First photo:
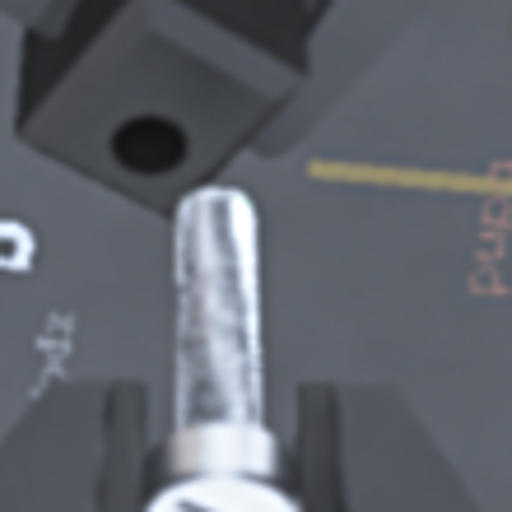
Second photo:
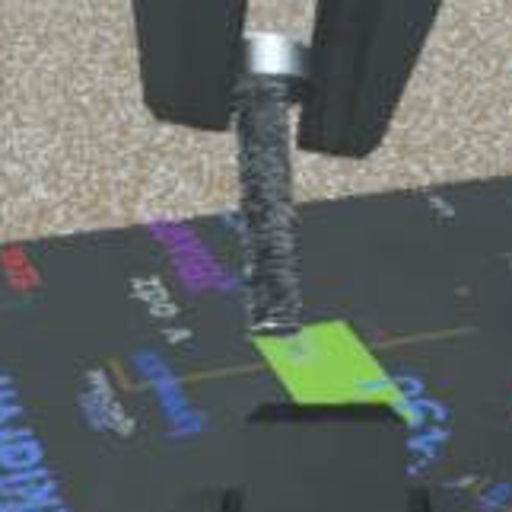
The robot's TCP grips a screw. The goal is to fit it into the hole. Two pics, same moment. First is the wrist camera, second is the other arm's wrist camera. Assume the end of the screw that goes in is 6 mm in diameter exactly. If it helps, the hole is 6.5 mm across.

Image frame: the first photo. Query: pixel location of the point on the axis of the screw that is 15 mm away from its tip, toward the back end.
(218, 361)
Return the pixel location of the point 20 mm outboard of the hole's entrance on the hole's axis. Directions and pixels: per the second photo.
(316, 218)
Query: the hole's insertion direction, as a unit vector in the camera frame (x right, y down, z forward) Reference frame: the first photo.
[0.00, -0.76, 0.65]
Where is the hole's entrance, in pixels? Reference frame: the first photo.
(149, 145)
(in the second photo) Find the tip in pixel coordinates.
(275, 332)
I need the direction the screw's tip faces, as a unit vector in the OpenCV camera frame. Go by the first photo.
[-0.01, -0.82, 0.58]
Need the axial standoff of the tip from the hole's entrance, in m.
0.008
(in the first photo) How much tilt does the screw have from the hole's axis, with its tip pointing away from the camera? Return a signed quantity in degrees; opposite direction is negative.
-5
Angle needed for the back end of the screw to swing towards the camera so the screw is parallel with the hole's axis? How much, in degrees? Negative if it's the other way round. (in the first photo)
5
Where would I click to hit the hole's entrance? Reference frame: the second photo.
(319, 409)
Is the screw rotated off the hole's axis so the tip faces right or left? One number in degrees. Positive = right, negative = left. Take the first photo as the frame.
0
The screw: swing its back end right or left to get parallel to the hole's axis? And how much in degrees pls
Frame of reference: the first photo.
0°
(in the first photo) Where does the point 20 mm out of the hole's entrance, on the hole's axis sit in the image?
(145, 322)
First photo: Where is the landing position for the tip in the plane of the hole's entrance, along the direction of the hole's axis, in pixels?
(215, 147)
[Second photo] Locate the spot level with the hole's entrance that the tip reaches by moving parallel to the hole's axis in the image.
(276, 408)
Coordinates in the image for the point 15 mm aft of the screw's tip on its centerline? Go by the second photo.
(265, 189)
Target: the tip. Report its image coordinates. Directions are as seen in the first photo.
(216, 212)
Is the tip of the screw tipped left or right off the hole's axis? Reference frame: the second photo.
Right
